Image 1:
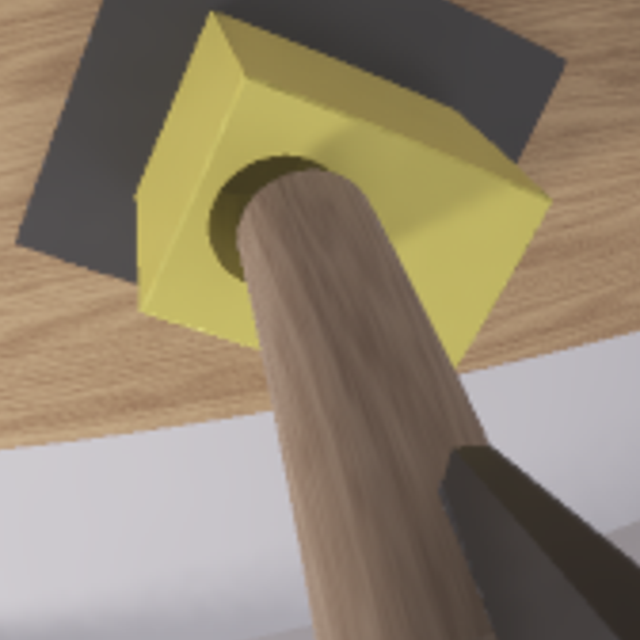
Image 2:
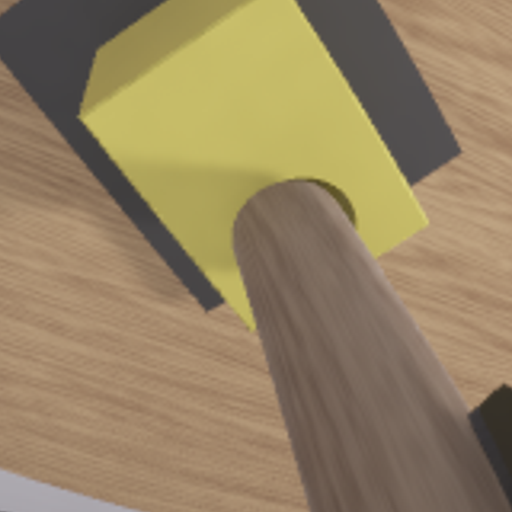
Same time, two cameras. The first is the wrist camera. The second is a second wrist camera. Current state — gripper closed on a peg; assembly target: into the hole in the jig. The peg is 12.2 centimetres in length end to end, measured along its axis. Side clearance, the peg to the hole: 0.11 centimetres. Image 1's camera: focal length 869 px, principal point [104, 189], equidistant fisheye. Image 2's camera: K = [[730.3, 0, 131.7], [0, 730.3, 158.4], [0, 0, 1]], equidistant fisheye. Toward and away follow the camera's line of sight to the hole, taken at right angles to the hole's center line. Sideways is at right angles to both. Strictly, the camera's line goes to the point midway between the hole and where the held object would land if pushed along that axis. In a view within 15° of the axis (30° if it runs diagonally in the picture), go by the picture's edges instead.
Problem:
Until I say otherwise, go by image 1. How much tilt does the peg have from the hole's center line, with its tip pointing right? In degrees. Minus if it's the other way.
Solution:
+2
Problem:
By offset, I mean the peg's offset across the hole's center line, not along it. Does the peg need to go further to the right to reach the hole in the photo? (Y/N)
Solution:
N
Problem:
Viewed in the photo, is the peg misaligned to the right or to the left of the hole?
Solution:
Right
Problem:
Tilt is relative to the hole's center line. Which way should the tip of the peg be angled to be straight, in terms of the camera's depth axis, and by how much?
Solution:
Away from the camera, 3°
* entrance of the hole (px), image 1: [280, 224]
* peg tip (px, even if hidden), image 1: [305, 230]
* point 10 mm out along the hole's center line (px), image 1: [288, 243]
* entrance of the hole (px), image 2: [299, 232]
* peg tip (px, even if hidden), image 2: [286, 231]
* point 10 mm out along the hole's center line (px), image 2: [305, 249]
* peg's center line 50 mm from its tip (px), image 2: [333, 330]
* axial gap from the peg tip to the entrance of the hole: 4.0 mm
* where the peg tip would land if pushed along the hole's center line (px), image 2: [284, 224]
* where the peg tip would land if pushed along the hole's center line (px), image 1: [302, 222]
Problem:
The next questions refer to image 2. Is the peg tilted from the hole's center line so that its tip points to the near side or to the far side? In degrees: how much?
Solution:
far side, 1°
